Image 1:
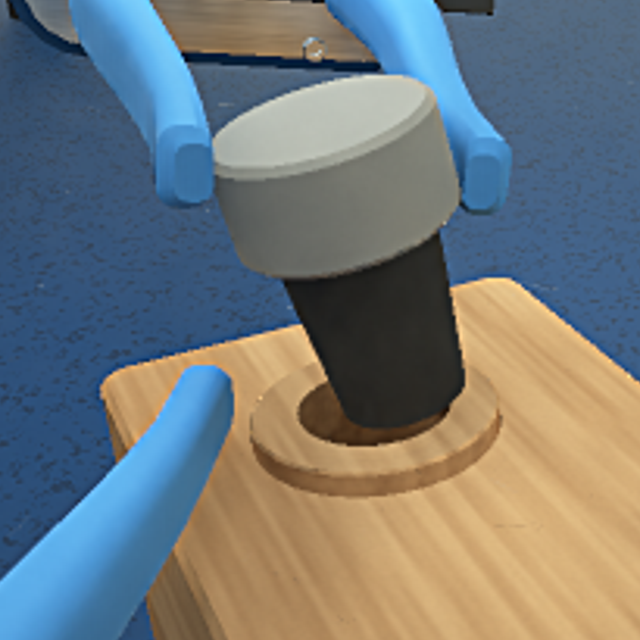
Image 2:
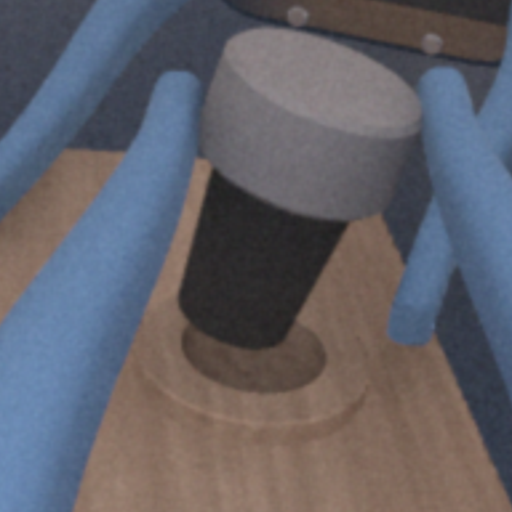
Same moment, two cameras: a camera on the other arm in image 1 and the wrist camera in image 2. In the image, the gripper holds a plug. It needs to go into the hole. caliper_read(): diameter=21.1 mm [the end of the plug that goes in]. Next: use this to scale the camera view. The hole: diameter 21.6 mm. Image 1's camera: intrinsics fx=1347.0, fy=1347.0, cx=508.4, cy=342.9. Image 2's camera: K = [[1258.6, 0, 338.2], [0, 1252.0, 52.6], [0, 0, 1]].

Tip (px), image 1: [404, 392]
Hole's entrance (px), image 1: [374, 405]
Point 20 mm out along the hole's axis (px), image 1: [360, 275]
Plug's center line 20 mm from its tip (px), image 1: [363, 265]
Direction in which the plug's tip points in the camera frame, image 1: [0.23, 0.84, 0.49]
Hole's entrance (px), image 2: [254, 348]
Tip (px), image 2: [233, 311]
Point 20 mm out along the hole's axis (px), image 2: [275, 229]
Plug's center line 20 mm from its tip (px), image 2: [278, 199]
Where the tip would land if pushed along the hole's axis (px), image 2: [230, 330]
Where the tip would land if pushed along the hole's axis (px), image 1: [406, 413]

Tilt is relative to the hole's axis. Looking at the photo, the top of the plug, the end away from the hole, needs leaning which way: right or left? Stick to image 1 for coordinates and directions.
right

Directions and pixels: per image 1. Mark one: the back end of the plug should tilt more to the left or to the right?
right

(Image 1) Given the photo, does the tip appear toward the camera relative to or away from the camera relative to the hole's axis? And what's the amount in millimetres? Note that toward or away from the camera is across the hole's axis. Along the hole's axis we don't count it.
Toward, 3 mm

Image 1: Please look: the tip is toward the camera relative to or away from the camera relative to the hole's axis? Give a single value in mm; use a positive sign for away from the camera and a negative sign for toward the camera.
-3
